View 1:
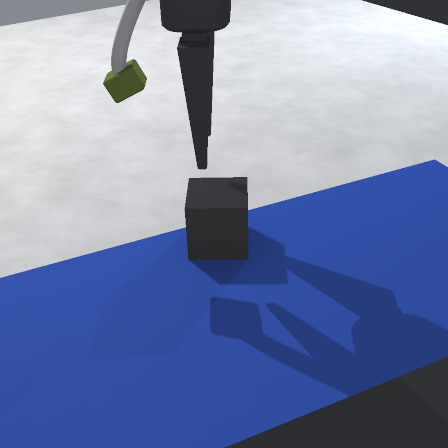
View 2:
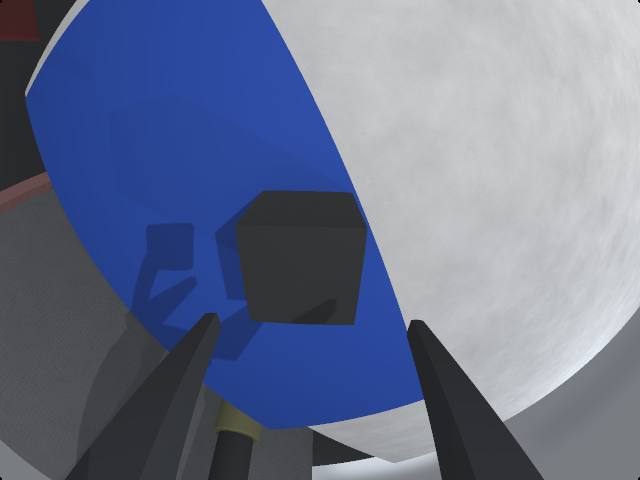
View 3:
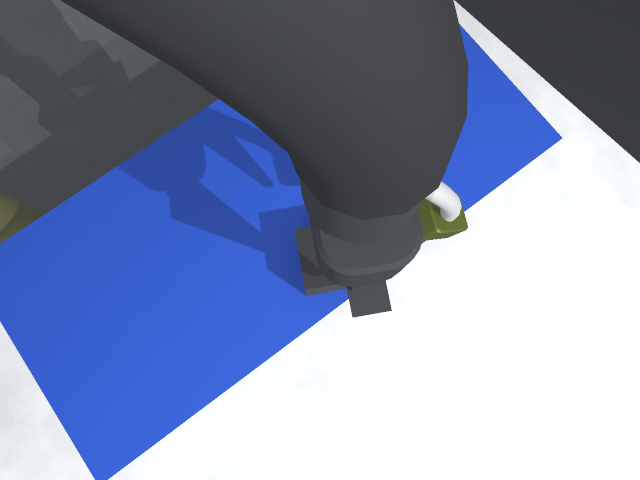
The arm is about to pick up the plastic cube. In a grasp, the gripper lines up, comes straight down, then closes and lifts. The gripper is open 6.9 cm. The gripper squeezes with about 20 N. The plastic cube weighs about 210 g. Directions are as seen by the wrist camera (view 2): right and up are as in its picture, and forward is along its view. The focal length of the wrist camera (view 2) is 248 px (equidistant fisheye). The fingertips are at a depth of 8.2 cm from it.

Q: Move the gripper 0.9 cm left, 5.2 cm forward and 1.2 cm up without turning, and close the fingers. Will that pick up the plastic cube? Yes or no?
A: Yes

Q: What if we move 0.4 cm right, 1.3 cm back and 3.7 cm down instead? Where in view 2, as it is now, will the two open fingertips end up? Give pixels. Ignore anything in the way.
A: (230, 422) and (419, 423)

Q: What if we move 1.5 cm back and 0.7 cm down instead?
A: (203, 355) and (422, 362)
